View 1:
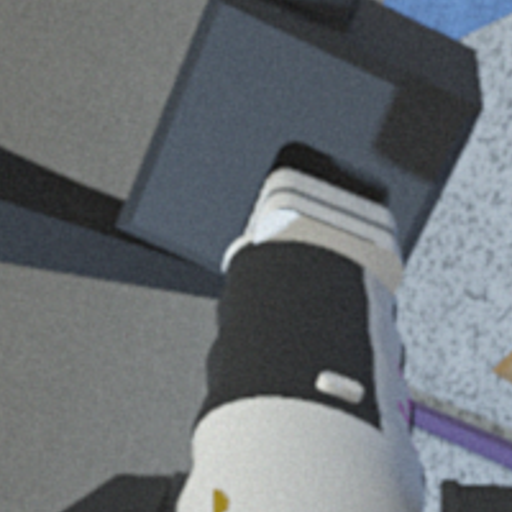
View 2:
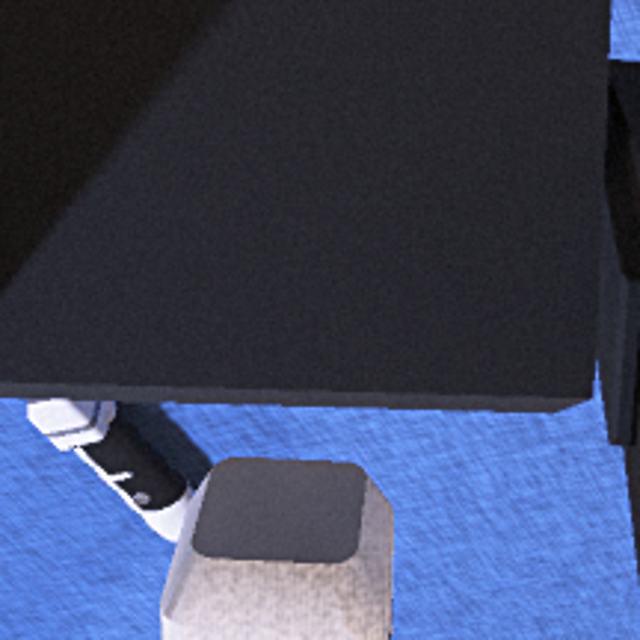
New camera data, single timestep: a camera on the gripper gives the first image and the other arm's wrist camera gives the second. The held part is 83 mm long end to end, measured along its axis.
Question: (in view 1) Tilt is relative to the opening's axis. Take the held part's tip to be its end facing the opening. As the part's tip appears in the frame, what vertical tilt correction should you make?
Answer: Tip tilted down
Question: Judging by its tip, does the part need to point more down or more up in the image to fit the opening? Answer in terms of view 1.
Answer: down
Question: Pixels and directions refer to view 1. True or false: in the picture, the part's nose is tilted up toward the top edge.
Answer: True
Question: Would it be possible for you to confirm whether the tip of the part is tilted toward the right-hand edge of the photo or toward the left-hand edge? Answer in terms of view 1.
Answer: It is tilted toward the left-hand edge.
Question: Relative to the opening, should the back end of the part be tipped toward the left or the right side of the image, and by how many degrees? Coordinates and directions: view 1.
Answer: Toward the left side, 5 degrees
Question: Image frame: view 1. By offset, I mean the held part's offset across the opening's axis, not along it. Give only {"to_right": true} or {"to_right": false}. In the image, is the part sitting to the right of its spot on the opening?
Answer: {"to_right": true}
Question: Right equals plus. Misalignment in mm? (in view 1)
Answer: 2 mm
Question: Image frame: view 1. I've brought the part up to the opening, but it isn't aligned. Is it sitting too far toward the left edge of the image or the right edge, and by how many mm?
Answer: The right edge, 2 mm
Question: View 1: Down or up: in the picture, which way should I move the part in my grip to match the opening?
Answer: down
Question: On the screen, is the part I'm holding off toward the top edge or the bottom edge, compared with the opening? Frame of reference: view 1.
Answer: top
